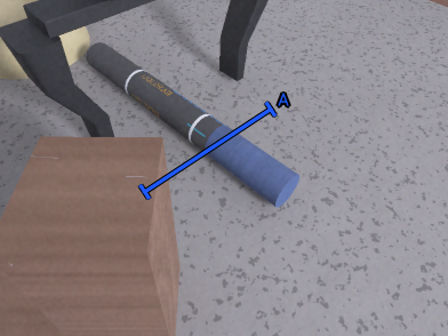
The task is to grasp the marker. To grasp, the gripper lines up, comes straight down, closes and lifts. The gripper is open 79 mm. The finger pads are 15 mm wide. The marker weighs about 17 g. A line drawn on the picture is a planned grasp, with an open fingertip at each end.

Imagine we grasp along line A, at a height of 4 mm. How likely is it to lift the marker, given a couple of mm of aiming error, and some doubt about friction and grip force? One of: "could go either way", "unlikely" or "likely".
likely
